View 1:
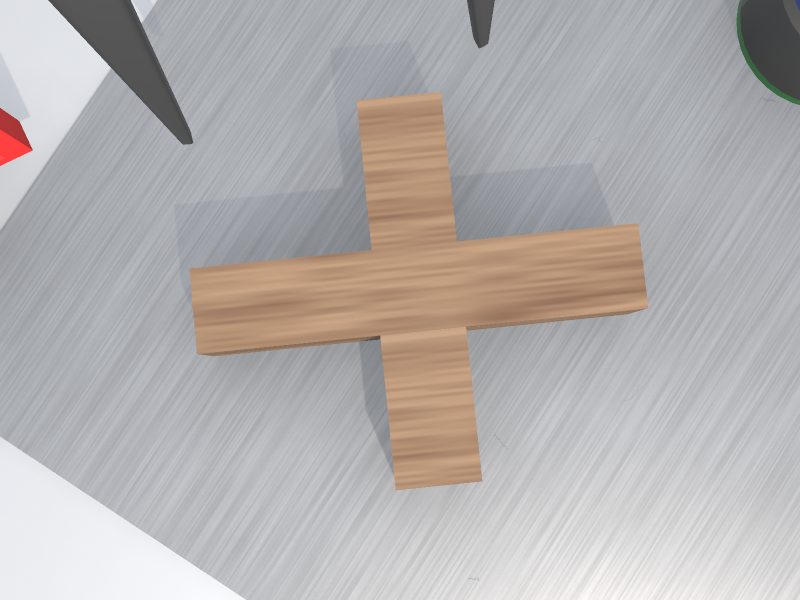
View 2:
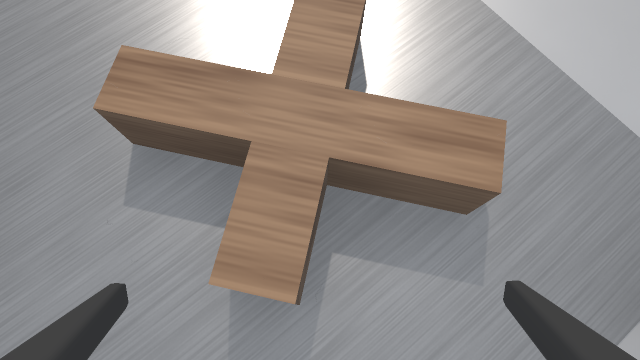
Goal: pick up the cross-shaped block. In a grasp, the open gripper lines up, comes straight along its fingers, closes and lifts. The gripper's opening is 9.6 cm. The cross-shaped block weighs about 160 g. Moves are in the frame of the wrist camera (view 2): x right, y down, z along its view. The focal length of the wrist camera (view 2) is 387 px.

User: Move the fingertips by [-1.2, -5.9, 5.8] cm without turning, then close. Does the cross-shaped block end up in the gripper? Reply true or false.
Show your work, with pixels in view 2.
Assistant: Open fingertips: [168, 106] and [405, 105]
Their height above the table: 2.8 cm
Way in: a finger hits the cross-shaped block at [156, 115].
Answer: false

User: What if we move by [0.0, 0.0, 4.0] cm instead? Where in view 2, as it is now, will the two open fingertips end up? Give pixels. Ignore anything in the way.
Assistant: [183, 260] and [451, 259]

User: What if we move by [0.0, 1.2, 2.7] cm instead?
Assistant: [168, 306] and [465, 304]

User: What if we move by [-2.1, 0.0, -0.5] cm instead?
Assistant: [30, 299] and [429, 297]
